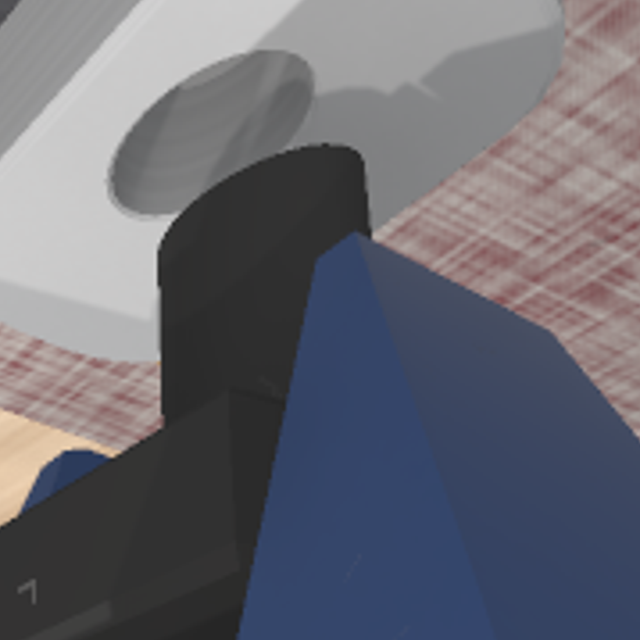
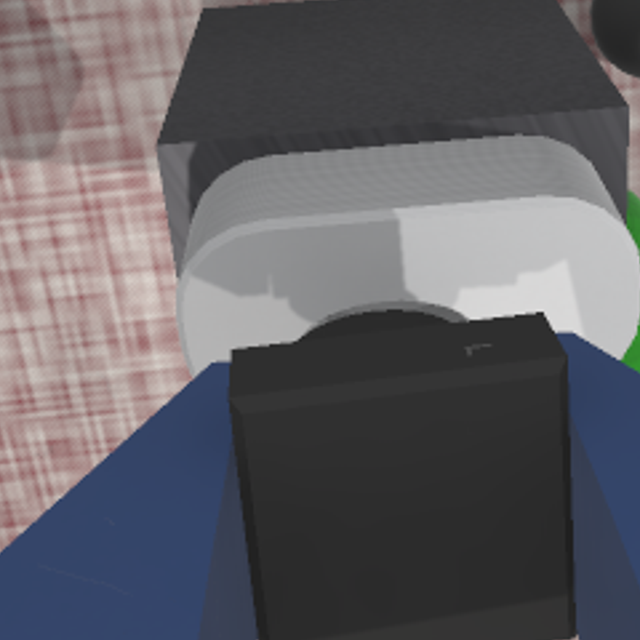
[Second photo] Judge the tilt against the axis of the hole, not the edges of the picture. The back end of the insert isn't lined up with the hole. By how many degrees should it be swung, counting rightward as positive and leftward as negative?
-4°

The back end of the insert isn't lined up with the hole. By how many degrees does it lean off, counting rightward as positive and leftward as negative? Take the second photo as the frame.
+4°

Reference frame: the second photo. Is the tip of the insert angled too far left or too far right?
Too far left

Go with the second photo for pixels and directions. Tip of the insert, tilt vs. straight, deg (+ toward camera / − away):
-7°

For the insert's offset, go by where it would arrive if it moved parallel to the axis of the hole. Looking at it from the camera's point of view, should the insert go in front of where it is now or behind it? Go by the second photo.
behind

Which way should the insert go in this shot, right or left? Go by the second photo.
It should go right.

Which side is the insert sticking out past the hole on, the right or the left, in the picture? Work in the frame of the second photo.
left
